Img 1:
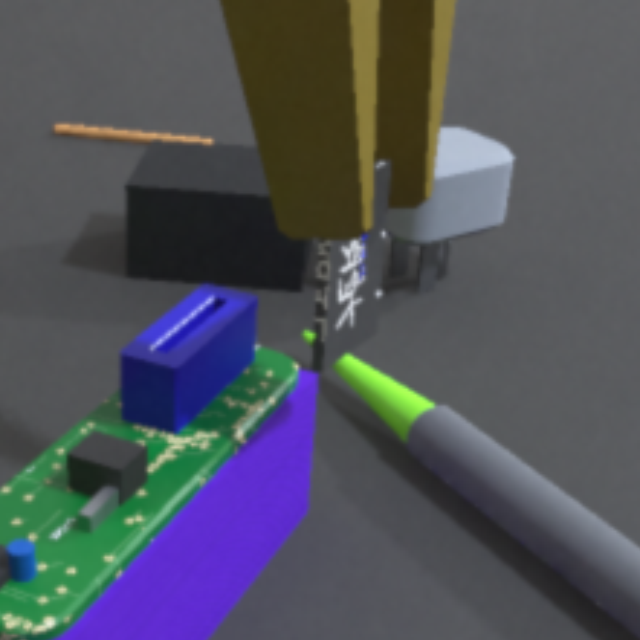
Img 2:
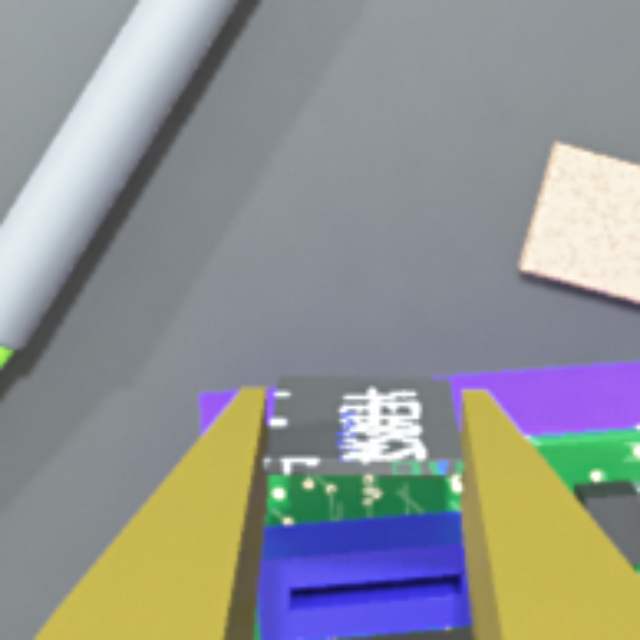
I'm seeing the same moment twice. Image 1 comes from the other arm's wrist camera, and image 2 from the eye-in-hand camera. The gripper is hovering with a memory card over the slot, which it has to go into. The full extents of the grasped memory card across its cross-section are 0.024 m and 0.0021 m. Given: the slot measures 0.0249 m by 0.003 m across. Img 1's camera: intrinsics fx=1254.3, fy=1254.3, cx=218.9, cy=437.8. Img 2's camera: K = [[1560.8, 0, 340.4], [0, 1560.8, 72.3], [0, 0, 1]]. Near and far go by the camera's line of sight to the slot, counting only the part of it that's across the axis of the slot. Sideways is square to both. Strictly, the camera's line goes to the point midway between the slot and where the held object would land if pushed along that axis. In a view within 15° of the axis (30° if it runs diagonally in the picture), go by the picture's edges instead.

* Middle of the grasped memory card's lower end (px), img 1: [345, 351]
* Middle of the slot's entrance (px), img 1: [191, 323]
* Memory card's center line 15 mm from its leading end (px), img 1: [351, 270]
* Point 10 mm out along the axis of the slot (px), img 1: [192, 274]
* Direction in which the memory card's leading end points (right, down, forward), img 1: [-0.03, 0.91, 0.41]
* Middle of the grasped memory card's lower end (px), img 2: [364, 383]
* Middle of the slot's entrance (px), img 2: [377, 592]
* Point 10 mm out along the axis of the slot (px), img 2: [386, 620]
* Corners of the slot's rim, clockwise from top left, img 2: [289, 589], [463, 574], [464, 595], [290, 610]
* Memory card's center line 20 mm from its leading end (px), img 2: [364, 433]
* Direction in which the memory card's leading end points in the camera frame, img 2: [0.02, -0.12, 0.99]
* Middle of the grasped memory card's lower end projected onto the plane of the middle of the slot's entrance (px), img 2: [363, 380]
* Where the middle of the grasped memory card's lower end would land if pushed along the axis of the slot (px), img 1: [344, 359]
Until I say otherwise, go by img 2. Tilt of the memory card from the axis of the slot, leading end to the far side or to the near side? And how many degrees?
1° to the near side
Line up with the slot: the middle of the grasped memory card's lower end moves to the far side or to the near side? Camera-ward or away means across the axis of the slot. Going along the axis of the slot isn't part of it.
Far side
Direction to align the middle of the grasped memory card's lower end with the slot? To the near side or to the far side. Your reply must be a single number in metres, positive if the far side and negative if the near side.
0.0293
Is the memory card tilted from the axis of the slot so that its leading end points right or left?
Right
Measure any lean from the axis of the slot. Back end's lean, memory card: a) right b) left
b
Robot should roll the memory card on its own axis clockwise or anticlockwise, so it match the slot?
anticlockwise
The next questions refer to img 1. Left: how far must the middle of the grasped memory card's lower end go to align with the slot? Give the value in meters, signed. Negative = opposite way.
0.0283
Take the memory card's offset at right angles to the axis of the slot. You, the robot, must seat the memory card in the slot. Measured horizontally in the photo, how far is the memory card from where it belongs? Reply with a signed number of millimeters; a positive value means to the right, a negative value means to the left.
+28.3 mm
